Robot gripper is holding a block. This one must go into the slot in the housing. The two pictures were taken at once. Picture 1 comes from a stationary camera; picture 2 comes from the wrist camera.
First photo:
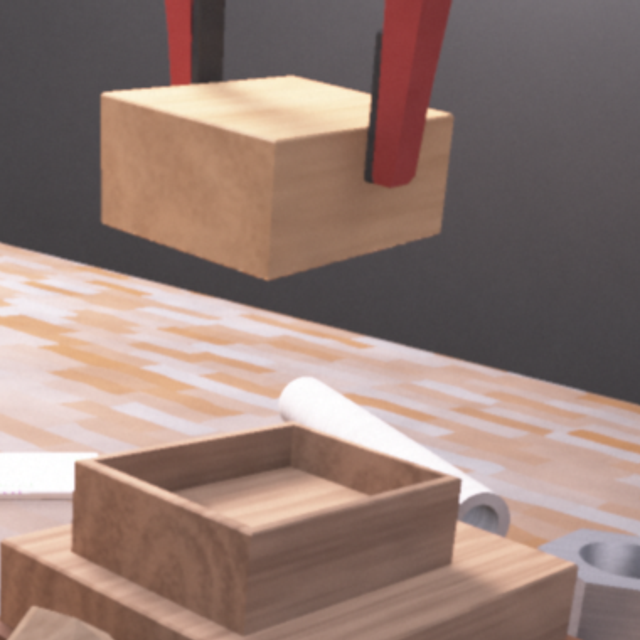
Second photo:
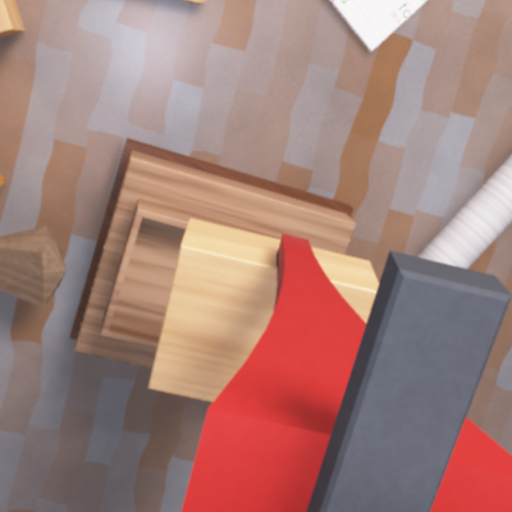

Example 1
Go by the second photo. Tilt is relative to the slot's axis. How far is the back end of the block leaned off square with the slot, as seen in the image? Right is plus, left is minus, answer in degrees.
-9°
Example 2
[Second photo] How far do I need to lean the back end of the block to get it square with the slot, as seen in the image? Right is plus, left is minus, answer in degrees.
9°
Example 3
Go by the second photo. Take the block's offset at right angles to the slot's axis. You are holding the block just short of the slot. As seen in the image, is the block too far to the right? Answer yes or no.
Yes
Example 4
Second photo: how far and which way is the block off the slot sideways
18.9 mm right
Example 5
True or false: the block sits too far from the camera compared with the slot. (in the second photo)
False
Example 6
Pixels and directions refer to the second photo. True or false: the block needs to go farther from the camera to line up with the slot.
True
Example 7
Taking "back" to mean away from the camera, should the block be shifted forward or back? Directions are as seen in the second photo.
back
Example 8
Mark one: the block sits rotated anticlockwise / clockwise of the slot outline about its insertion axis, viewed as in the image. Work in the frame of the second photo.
anticlockwise
